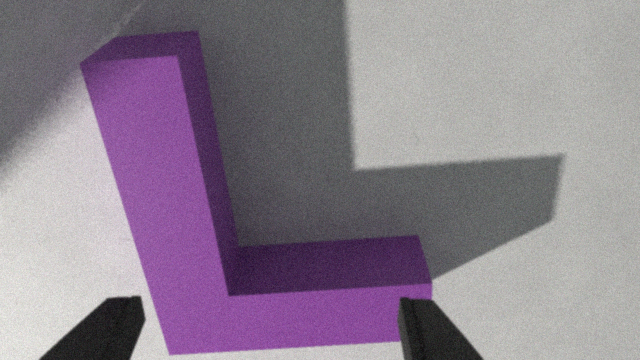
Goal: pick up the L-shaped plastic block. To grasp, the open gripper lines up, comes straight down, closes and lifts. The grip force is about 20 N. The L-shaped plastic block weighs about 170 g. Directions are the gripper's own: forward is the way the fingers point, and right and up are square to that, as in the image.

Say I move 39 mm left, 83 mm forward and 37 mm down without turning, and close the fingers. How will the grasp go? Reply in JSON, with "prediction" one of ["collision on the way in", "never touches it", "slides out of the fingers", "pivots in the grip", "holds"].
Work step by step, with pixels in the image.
Open fingertips: [120, 231] and [267, 233]
Their height above the table: 10 mm
Way in: clear.
The fingers overlap it by 22 mm from their tips.
Width at the pads: 30 mm
Once gripped, the pads press on it about 5° from head-on.
Weight: about 170 g
Center of mass: [243, 241], 20 mm horizontally from the middle of where it's gripped
The pads can hold that.
Answer: {"prediction": "holds"}

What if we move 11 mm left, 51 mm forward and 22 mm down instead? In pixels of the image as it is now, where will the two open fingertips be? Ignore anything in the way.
[164, 252] and [339, 253]

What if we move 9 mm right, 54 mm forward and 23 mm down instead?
[224, 248] and [396, 249]

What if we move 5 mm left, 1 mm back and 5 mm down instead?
[123, 325] and [374, 327]

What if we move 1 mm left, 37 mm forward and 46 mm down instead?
[194, 333] and [370, 334]
